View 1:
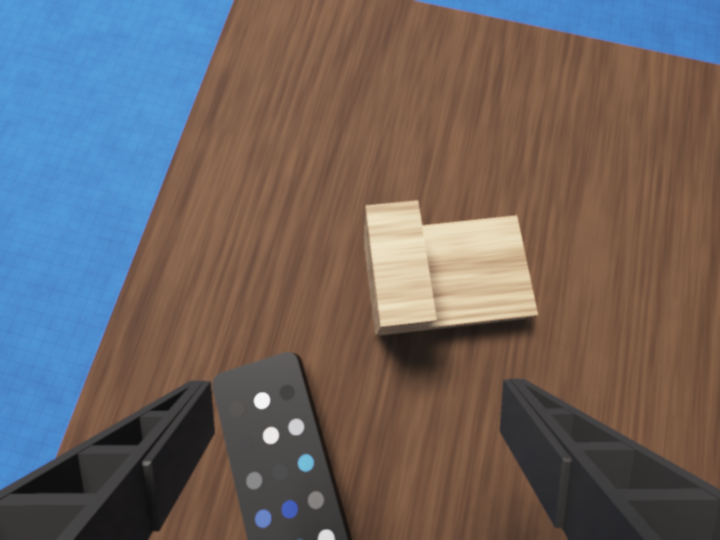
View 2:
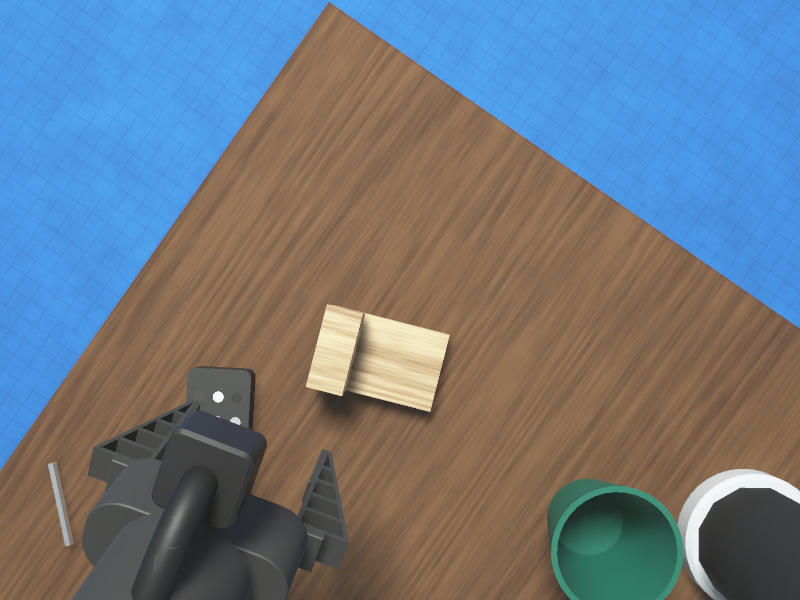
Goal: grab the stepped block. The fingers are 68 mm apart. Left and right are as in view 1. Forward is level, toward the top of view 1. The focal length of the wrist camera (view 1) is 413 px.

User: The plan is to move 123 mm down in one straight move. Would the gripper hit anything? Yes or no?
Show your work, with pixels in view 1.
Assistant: Path of the gripper's tip: (357, 406) to (357, 384)
Height above the table: 115 mm to -8 mm
After 97 mm, a finger hits the remote at (276, 400).
Answer: Yes

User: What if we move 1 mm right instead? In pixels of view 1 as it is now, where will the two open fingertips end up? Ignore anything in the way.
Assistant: (217, 407) and (504, 405)

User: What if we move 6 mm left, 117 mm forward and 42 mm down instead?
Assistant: (258, 89) and (428, 88)

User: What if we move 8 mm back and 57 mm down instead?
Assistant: (264, 414) and (449, 413)

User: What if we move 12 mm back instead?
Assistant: (209, 459) and (504, 457)
